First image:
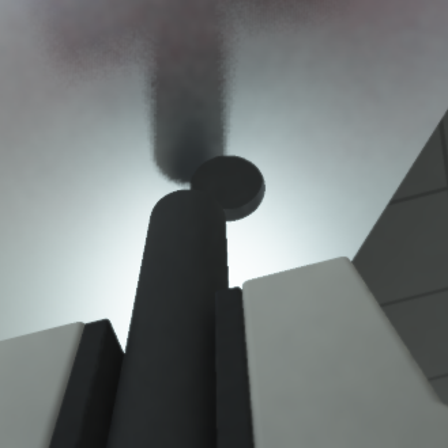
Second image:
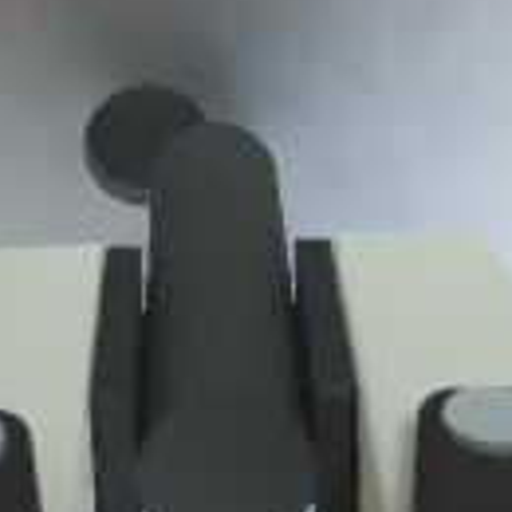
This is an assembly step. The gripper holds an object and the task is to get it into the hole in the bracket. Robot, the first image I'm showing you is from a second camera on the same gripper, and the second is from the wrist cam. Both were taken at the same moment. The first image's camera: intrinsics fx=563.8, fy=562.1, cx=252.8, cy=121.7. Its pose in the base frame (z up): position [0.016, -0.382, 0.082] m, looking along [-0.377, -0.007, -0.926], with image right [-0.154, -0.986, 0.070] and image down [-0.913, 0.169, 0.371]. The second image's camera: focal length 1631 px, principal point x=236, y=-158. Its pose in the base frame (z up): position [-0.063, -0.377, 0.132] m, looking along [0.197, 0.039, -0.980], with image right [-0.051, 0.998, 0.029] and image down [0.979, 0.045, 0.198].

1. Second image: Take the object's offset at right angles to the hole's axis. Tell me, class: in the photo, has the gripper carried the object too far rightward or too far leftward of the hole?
It has carried it too far rightward.
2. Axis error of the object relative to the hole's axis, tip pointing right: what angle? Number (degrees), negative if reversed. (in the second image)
0
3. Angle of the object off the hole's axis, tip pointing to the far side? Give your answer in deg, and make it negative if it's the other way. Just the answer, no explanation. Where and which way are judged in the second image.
0
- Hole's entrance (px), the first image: x=227, y=189
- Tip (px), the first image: x=188, y=222
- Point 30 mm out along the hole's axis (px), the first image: x=238, y=378
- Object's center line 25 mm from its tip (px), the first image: x=175, y=402
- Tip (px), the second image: x=214, y=181
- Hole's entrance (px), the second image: x=147, y=146
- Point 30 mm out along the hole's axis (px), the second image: x=134, y=353
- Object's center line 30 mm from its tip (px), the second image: x=224, y=415
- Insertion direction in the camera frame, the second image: [-0.03, -0.20, 0.98]
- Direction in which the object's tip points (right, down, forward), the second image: [-0.03, -0.20, 0.98]
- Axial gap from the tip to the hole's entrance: 6.2 mm
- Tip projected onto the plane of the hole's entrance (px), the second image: x=213, y=148
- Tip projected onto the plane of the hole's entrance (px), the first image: x=189, y=196
